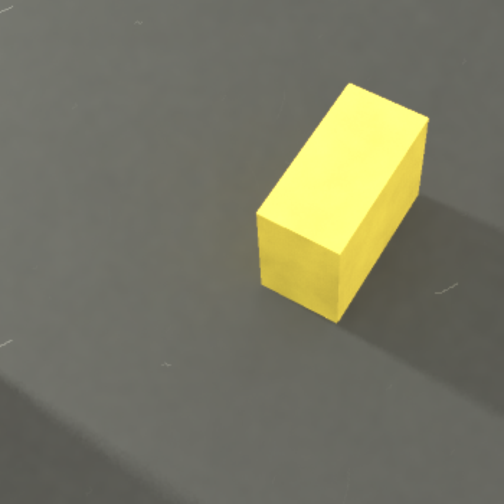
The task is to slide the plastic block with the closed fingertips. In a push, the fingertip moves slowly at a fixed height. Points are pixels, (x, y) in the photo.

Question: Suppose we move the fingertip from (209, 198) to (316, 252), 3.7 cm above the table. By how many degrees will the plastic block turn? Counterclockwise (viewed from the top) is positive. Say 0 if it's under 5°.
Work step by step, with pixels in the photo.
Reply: In the photo, it goes mostly right.
The center of mass is at (343, 203).
The push's line passes below the center of mass.
Pushing right, below the center of mass, turns it counterclockwise.
Answer: 28
